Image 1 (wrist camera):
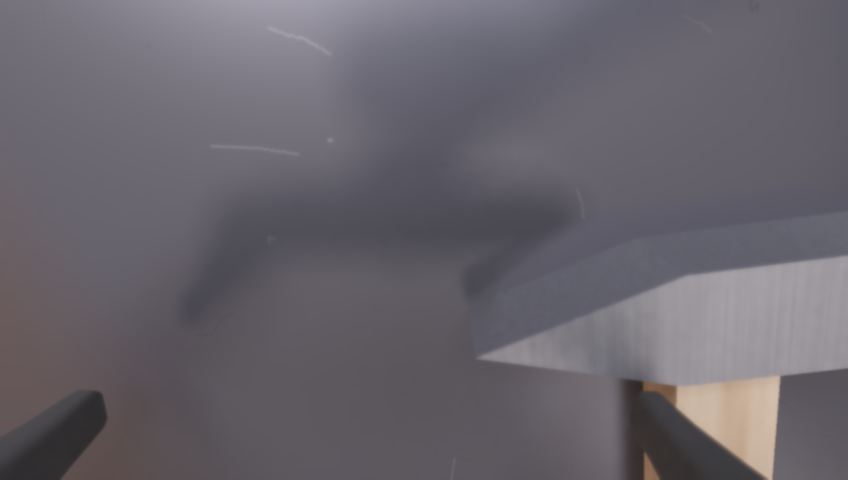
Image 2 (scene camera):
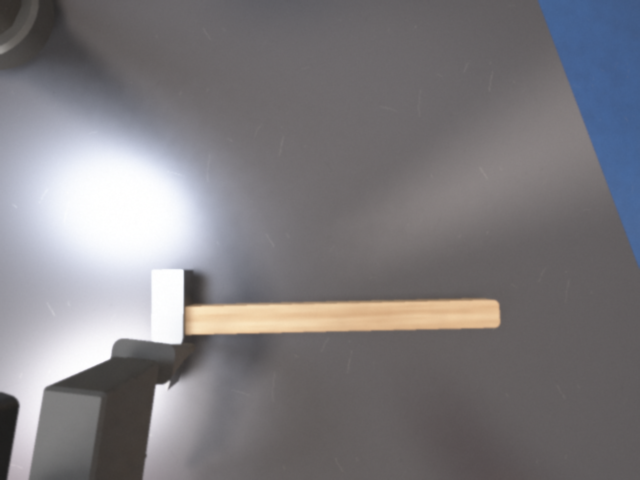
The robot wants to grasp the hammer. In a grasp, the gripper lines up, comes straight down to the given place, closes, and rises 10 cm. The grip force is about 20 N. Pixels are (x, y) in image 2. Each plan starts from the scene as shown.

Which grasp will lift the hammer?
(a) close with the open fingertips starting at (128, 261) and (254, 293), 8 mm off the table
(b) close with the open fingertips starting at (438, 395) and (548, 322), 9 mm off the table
(a)

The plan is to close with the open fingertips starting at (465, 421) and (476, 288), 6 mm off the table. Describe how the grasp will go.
It swings in the fingers, since they grip too far from its center of mass.

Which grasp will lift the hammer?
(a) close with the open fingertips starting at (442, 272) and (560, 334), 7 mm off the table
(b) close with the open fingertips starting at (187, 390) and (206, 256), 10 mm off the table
(b)

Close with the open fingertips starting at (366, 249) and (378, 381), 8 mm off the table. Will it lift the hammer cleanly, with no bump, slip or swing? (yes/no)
no

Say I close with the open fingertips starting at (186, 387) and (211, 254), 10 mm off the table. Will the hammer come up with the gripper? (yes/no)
yes

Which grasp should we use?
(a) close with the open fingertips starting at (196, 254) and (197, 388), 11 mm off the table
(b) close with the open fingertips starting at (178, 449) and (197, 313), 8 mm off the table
(a)

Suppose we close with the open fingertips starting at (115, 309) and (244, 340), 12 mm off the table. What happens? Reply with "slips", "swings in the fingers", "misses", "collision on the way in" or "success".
success

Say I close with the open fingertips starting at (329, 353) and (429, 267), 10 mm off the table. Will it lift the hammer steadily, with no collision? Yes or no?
No

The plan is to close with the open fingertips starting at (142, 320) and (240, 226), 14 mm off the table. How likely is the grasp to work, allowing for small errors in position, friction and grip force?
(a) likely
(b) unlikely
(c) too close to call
c
